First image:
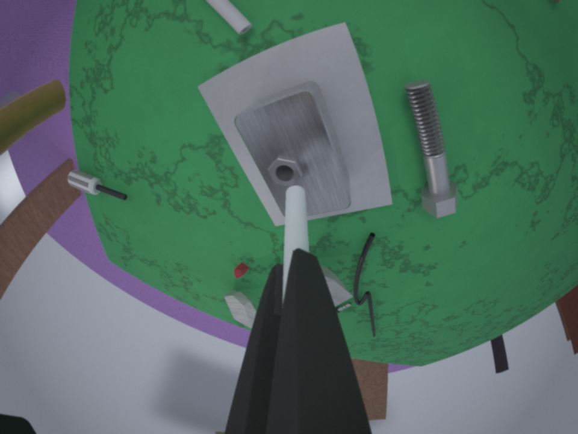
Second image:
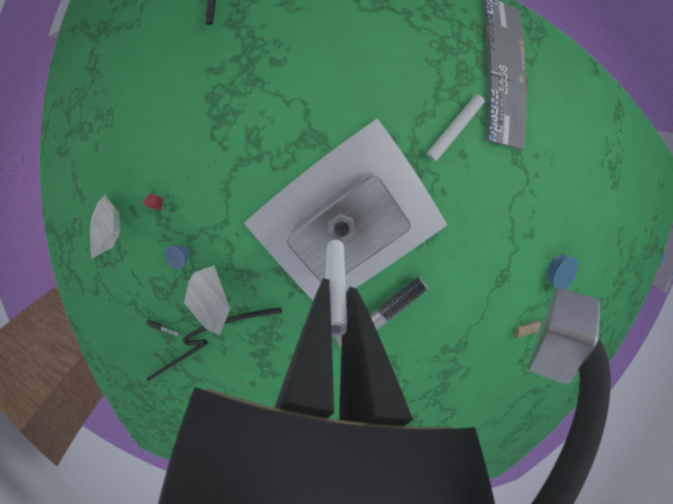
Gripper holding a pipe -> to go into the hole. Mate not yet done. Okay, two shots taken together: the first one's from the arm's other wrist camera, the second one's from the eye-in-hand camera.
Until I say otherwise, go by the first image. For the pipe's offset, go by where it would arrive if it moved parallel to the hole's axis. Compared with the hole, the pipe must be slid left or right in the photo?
Left

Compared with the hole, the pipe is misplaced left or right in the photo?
Right

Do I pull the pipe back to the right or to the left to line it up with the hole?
left

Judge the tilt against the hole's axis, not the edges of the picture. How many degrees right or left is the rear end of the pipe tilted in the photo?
10° right.

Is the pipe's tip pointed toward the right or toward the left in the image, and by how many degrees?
Toward the left, 10°

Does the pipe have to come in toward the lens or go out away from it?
in

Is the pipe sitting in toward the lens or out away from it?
out

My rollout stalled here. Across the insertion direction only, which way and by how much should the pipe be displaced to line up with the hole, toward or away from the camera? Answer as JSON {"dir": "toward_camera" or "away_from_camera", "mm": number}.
{"dir": "toward_camera", "mm": 4.8}
